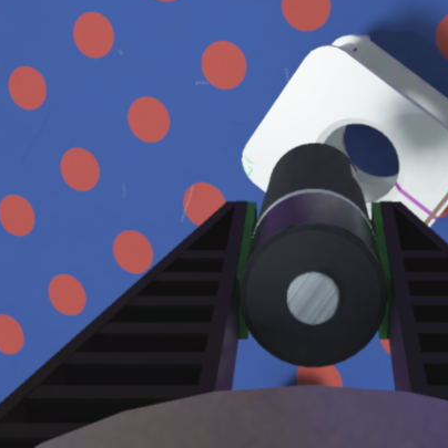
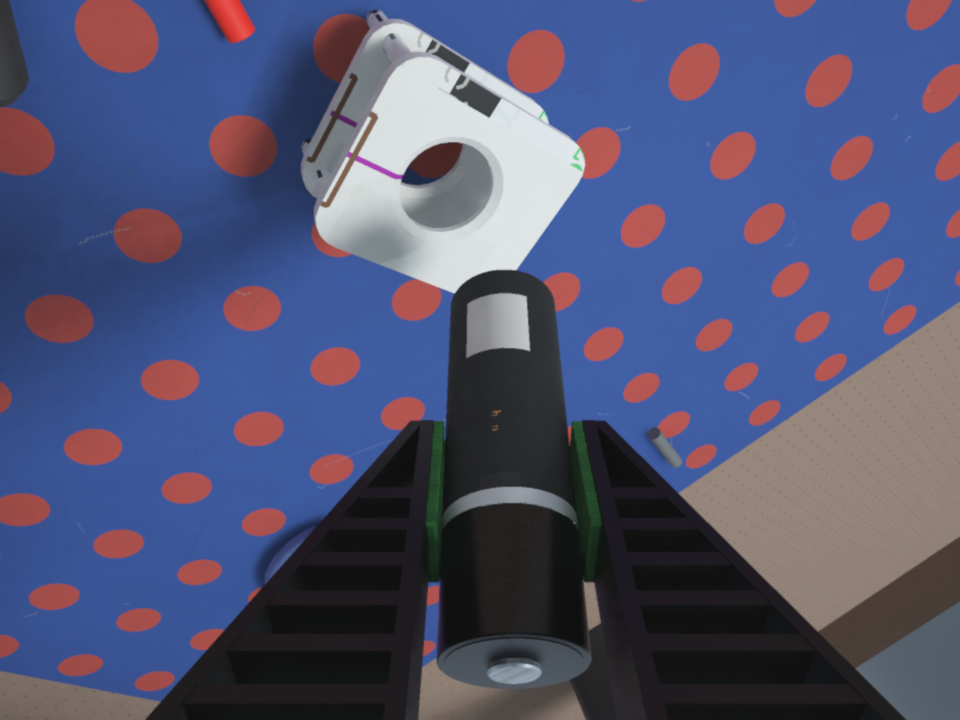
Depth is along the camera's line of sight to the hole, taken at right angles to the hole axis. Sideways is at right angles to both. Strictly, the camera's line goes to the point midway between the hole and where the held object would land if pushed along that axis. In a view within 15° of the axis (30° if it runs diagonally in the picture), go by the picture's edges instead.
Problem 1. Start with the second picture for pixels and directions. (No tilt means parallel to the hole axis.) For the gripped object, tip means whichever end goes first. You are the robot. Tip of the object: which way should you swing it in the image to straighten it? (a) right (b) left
b

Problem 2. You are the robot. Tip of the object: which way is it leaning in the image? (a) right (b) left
a

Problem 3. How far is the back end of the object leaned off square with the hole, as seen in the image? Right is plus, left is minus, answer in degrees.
-19°

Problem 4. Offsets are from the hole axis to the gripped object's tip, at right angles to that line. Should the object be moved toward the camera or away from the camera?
toward the camera

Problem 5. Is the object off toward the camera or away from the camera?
away from the camera
